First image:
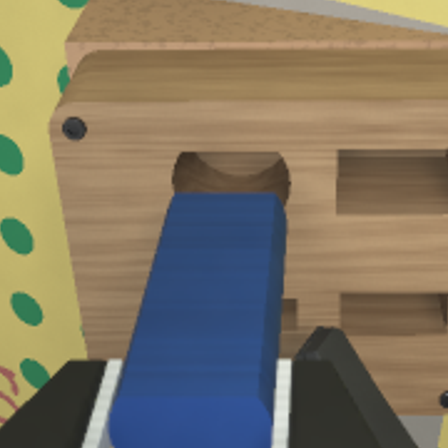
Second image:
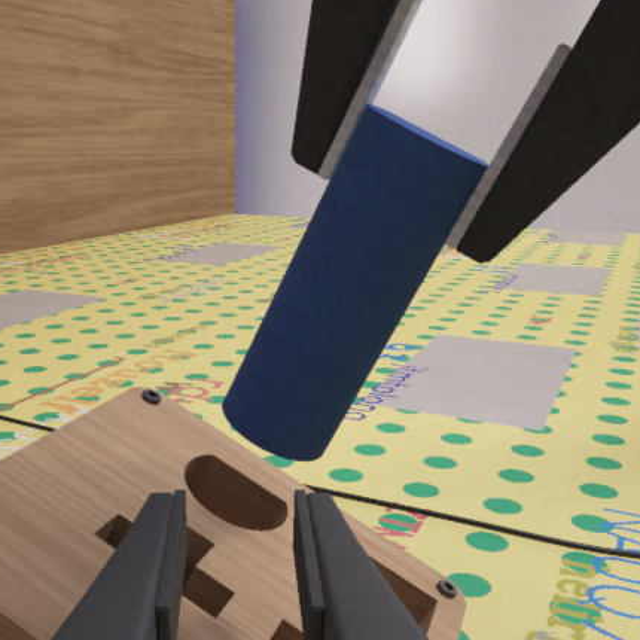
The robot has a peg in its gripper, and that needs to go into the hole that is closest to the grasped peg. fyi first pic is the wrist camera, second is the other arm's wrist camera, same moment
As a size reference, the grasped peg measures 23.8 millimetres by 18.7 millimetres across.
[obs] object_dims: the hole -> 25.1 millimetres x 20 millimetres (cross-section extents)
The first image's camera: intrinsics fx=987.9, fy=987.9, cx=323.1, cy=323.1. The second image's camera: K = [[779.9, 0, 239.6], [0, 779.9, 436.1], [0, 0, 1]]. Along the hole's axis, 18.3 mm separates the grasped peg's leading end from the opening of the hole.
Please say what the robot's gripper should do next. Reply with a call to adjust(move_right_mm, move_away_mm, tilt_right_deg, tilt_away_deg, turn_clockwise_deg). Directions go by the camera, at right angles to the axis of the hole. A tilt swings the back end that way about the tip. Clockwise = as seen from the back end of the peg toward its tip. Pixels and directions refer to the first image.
adjust(-0.2, 0.5, 1, 1, 0)
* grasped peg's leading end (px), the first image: (226, 224)
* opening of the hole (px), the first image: (231, 183)
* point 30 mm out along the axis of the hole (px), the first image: (221, 257)
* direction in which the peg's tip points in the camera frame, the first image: [0.00, -0.56, 0.83]
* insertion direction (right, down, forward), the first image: [-0.02, -0.58, 0.82]
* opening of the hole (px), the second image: (236, 491)
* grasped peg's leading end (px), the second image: (274, 426)
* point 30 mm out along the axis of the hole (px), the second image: (297, 380)
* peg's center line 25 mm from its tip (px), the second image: (328, 323)
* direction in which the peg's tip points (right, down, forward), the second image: [-0.40, 0.79, 0.46]
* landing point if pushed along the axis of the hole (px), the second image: (238, 490)
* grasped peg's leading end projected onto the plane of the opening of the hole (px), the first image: (232, 181)
